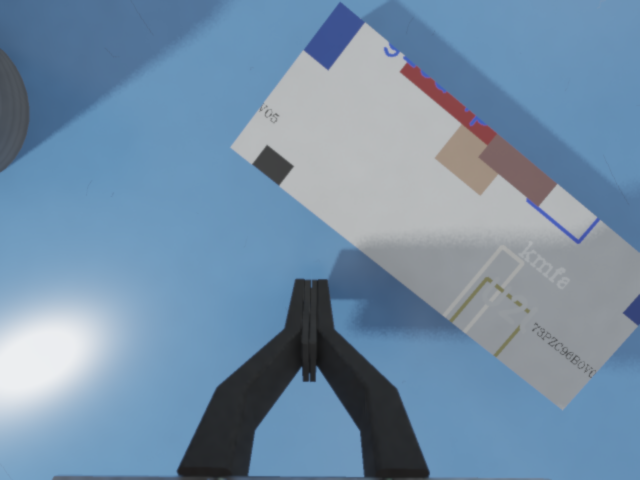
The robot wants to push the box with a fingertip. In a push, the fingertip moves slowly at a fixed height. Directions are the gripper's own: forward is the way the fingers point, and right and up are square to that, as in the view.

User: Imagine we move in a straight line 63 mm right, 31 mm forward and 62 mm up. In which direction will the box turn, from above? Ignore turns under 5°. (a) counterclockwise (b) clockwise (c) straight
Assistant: b
